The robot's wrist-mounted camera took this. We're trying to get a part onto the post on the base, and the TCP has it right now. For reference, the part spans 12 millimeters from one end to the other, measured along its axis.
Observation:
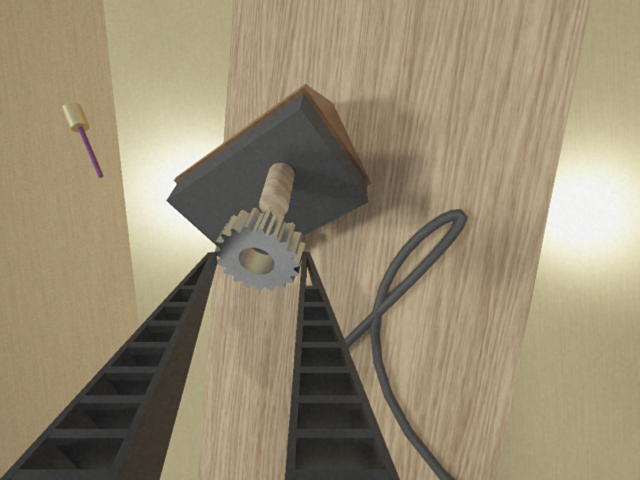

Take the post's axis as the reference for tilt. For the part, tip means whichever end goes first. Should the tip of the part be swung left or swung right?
It should be swung left.
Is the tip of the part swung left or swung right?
It's swung right.
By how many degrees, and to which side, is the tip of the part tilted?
6.0° to the right
